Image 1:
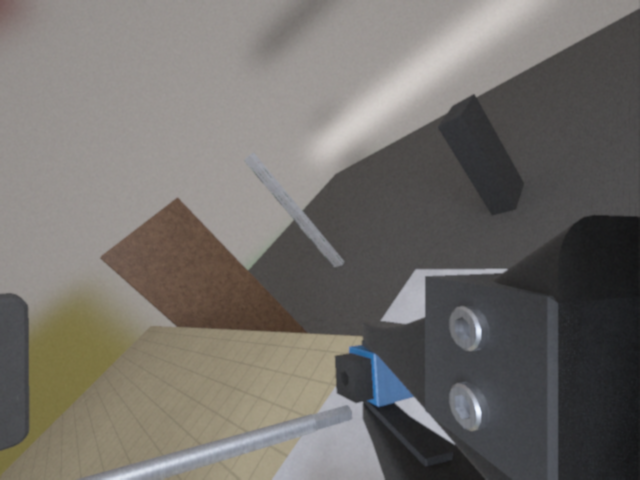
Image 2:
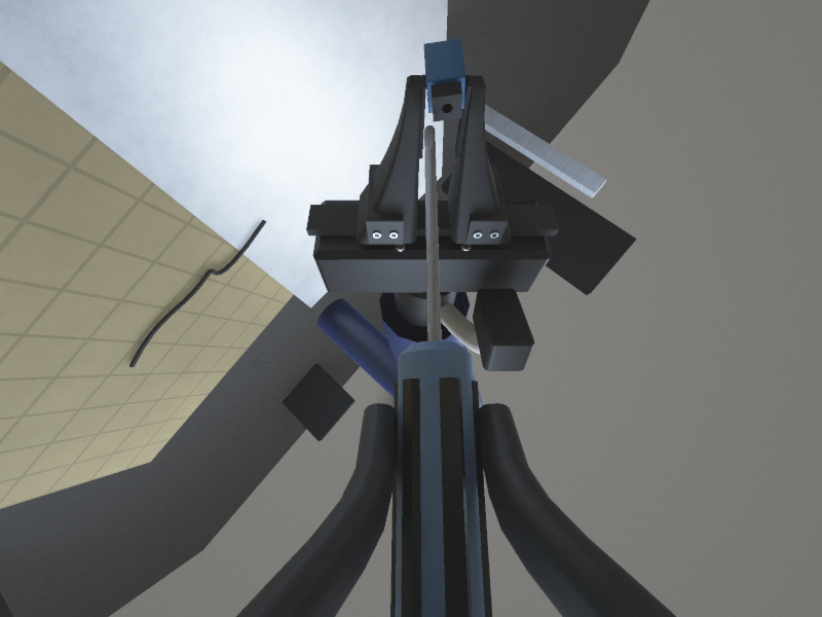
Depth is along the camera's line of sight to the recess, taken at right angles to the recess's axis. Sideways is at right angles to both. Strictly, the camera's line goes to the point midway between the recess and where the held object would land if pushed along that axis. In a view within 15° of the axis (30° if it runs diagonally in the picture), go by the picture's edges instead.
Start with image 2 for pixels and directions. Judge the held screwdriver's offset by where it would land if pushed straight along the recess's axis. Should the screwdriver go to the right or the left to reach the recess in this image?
The right

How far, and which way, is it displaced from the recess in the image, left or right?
6.6 mm left

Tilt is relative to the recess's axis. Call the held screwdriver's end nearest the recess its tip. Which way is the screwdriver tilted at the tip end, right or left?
Right

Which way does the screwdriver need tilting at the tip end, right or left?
Left

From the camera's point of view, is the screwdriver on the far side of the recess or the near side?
The far side

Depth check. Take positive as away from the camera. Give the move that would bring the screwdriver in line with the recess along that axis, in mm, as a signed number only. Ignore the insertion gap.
-5.1
